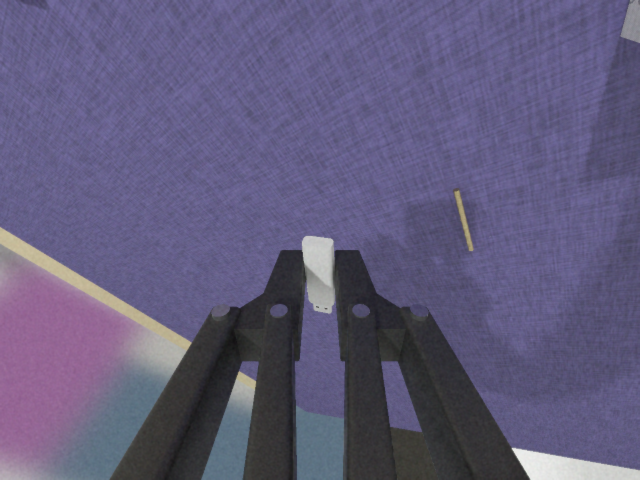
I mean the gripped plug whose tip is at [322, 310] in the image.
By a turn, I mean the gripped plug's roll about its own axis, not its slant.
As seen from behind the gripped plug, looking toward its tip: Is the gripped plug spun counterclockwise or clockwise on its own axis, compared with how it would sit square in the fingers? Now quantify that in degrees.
Clockwise, 15°
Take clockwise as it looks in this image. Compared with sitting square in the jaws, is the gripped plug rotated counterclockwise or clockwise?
Clockwise
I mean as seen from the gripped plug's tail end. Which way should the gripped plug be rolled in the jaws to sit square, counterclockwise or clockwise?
Counterclockwise
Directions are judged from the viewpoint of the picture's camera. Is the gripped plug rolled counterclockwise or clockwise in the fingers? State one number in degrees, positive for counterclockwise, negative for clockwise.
-15
